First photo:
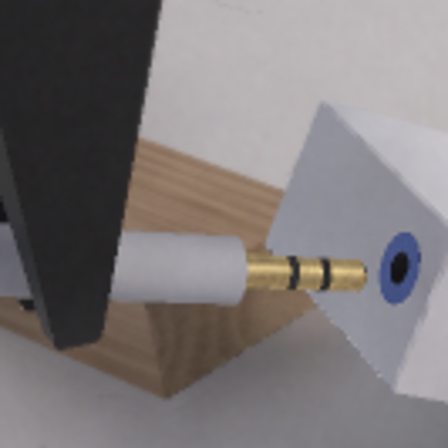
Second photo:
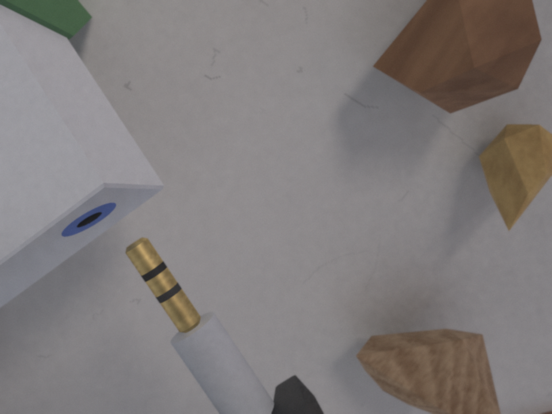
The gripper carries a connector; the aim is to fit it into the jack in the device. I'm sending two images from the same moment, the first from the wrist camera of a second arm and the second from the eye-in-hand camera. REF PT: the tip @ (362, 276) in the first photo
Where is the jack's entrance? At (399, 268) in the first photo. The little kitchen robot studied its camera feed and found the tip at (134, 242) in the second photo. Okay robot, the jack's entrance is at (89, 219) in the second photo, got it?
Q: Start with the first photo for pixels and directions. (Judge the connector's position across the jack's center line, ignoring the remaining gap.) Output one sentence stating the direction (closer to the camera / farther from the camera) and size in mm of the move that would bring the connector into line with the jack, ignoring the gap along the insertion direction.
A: Move it 2.9 mm farther from the camera.
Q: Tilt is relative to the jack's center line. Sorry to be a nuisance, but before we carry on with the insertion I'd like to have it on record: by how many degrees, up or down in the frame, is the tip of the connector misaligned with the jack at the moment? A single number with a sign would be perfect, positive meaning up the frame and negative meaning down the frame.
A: +9.7°
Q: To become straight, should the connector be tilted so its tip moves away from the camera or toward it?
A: It should be tilted so its tip moves away from the camera.
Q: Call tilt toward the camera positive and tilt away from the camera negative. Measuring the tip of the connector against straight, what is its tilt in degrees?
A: +7.1°
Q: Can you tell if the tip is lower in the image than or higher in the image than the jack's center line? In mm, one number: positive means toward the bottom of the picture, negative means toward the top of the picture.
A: 1.7
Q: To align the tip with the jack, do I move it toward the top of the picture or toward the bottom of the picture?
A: Up
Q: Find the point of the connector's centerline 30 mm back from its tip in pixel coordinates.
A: (77, 263)
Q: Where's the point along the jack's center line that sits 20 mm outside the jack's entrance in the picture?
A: (234, 230)
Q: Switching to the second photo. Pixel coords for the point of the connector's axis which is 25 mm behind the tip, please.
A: (235, 391)
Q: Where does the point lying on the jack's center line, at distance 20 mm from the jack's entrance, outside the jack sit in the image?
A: (170, 345)
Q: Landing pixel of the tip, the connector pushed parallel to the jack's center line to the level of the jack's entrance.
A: (110, 205)
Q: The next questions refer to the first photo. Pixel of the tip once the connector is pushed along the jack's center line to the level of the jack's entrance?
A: (410, 286)
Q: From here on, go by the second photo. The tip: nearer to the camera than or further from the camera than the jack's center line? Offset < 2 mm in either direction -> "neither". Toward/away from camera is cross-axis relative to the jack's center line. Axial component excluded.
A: neither
